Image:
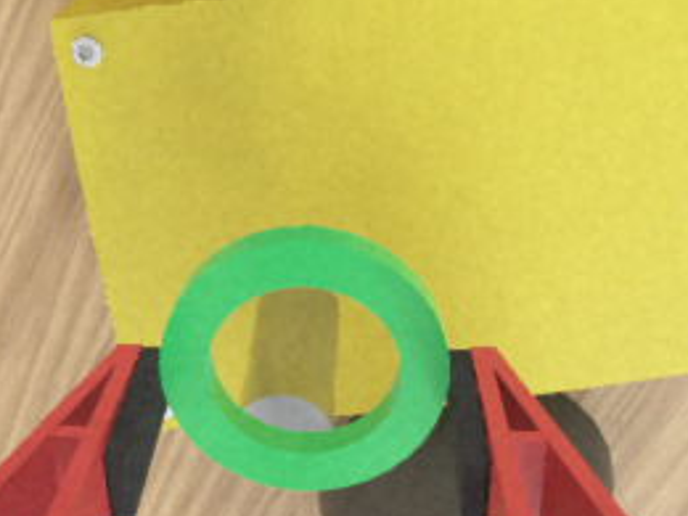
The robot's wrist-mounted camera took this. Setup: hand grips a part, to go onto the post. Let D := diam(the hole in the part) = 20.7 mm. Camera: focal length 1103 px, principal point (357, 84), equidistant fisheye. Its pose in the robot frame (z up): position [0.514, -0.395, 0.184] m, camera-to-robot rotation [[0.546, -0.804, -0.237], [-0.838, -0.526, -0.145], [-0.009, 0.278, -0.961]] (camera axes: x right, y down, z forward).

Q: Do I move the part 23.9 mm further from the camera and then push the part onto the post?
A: Yes. It's already straight, so go ahead.
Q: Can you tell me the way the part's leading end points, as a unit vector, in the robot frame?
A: [-0.02, 0.00, -1.00]
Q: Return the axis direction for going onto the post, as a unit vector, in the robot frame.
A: [0.00, 0.00, -1.00]
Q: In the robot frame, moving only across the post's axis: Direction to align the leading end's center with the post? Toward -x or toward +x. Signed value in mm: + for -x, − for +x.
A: 22.2
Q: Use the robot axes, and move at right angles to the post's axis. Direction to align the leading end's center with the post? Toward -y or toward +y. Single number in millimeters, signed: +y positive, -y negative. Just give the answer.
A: -9.2
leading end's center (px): (305, 353)
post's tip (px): (283, 436)
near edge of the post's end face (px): (287, 395)
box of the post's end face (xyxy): [234, 395, 333, 476]
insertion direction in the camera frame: [0.01, -0.28, 0.96]
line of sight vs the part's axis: 29 deg
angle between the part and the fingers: 0 deg
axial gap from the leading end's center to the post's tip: 18.1 mm
